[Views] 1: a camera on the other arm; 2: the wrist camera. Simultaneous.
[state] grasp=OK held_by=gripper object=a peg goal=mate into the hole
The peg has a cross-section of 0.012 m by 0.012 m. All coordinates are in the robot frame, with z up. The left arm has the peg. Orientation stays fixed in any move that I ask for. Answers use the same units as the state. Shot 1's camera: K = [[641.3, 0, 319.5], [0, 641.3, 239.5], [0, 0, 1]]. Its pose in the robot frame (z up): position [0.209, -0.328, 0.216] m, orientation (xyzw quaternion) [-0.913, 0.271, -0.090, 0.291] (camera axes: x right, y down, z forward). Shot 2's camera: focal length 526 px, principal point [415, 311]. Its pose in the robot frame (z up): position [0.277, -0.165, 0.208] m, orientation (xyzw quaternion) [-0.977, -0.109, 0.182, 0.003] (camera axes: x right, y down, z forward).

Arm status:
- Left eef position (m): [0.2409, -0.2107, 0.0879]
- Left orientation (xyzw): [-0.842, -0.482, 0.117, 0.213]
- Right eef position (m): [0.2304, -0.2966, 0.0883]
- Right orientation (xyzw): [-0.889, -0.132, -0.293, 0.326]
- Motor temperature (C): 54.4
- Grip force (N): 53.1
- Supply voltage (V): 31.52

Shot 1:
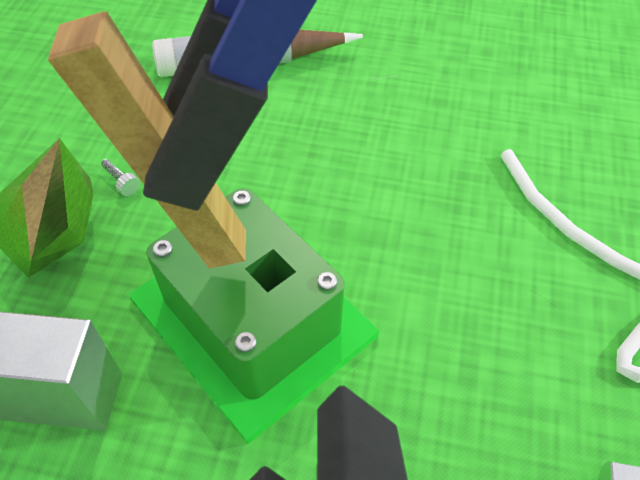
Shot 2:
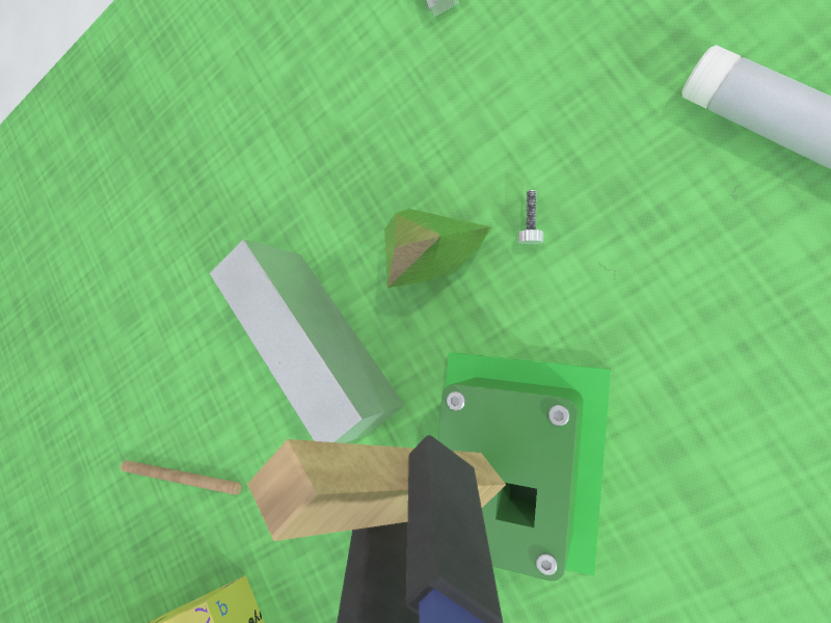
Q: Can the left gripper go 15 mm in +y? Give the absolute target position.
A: [0.2409, -0.1957, 0.0879]
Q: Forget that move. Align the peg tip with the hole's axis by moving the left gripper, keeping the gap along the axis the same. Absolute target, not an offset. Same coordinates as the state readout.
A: [0.2515, -0.2176, 0.0879]
